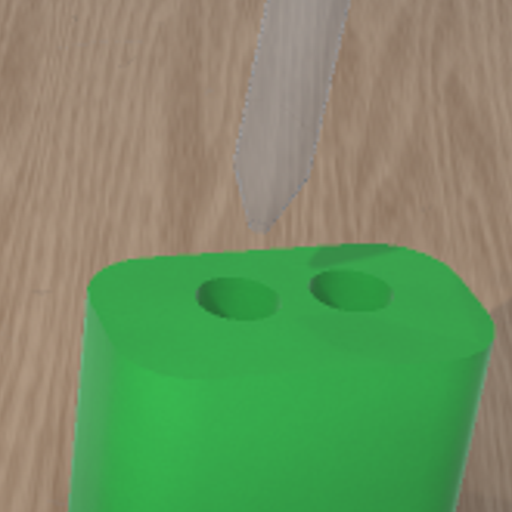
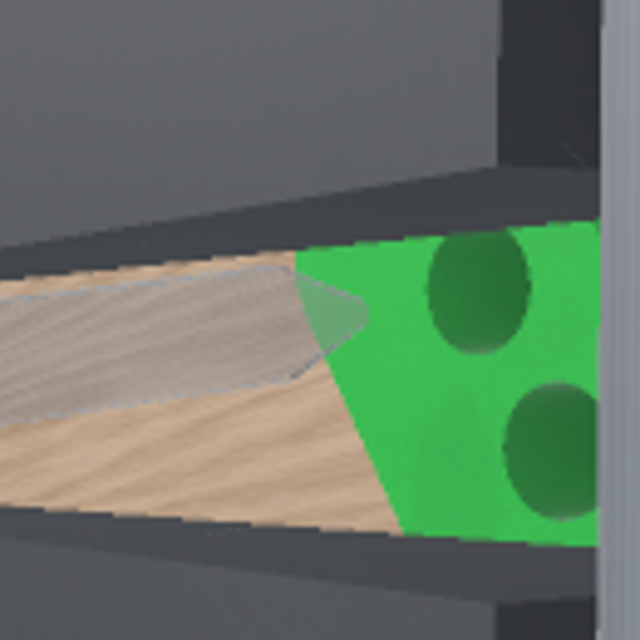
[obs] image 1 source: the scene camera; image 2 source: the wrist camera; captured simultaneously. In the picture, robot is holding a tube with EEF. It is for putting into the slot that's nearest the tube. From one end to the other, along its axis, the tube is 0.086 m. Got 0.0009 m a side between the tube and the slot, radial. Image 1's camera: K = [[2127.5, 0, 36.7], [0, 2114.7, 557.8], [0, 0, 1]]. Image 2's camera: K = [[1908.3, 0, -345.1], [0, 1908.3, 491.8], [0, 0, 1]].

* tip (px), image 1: (258, 228)
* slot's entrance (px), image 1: (238, 298)
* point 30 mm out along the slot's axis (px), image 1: (264, 105)
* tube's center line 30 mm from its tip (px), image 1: (302, 27)
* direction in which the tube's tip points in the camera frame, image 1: [-0.13, 0.78, 0.62]
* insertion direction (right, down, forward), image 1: [-0.06, 0.80, 0.60]
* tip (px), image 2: (359, 312)
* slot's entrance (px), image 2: (477, 288)
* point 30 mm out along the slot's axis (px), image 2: (211, 300)
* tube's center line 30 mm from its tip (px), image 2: (81, 351)
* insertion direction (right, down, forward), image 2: [0.92, -0.08, 0.38]
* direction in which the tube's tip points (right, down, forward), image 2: [0.92, -0.14, 0.36]
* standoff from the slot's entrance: 12.4 mm
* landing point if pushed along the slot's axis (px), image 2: (464, 307)
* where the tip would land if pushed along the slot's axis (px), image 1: (247, 306)
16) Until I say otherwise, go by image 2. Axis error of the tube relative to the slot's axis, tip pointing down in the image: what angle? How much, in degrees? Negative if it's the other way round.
-4
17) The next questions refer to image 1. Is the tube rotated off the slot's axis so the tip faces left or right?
left
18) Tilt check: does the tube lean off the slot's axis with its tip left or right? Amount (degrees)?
left, 4°
